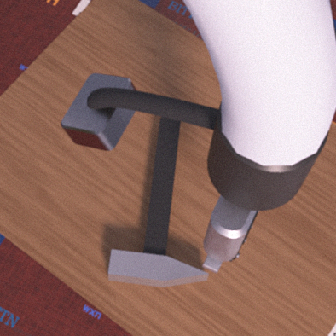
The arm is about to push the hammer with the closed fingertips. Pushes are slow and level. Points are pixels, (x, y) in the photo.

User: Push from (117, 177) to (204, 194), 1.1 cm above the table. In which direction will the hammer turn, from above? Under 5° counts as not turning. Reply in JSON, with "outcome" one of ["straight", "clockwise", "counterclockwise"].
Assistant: {"outcome": "clockwise"}
